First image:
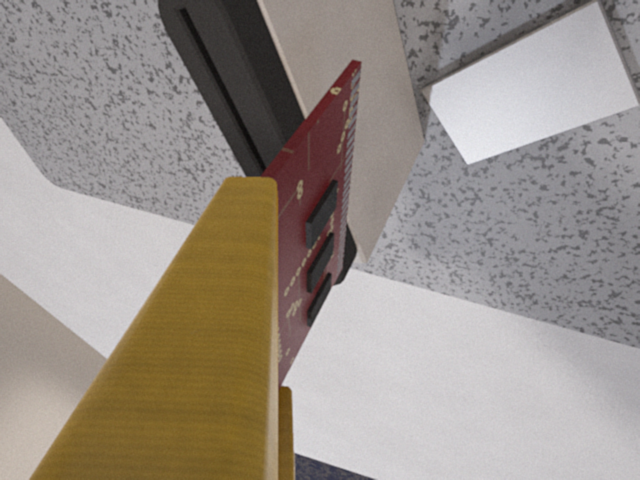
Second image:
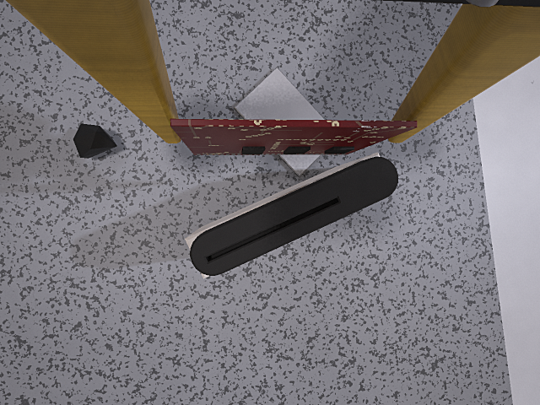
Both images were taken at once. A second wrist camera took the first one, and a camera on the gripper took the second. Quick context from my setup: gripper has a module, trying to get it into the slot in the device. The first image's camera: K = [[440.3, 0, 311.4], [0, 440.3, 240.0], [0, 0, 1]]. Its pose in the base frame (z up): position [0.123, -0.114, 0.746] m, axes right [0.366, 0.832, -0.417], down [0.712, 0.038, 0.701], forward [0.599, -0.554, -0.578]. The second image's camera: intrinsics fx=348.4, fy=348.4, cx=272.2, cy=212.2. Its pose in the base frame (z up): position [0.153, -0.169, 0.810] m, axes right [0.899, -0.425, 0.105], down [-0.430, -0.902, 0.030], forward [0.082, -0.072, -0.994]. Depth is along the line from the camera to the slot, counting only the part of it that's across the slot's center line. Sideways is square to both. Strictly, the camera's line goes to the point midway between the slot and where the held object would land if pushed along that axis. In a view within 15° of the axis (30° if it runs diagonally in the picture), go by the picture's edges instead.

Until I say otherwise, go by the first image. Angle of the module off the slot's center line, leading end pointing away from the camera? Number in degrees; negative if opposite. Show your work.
If it were straight, the module would be seen about 47° from end-on
It's seen about 47° from end-on
Its tail end leans 47 - 47 = 0°
So: 0
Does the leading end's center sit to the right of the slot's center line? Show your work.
Leading end at (346, 188), slot at (244, 134)
Gap along the axis ≈ 7.3 mm
Pushed straight in, it lands at (359, 166)
Its miss has a component of 111.3 px to the right
Scale that way ≈ 4.52 px/mm
Offset = 111.3 / 4.52 = 24.6 mm
So: yes
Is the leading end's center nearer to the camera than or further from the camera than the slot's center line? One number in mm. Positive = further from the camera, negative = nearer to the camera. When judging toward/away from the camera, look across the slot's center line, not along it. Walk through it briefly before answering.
Leading end at (346, 188), slot at (244, 134)
Gap along the axis ≈ 7.3 mm
Pushed straight in, it lands at (359, 166)
Its miss has a component of 44.8 px nearer to the camera
Scale that way ≈ 3.15 px/mm
Offset = 44.8 / 3.15 = 14.2 mm
So: -14.2
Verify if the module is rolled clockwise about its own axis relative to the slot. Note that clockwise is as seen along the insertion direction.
yes
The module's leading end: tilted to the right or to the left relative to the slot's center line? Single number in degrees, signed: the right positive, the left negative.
0
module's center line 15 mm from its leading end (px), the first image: (315, 240)
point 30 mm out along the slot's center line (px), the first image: (165, 221)
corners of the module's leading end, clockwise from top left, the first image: (352, 63), (361, 65), (342, 266), (336, 263)
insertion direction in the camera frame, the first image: [0.42, -0.70, 0.58]
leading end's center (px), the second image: (272, 152)
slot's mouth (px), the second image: (273, 229)
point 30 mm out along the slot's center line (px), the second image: (284, 237)
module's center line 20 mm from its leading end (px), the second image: (280, 144)
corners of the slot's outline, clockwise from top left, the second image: (206, 257), (336, 198), (338, 202), (208, 261)
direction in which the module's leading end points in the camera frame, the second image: [-0.12, -0.04, 0.99]
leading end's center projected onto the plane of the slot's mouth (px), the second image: (270, 155)
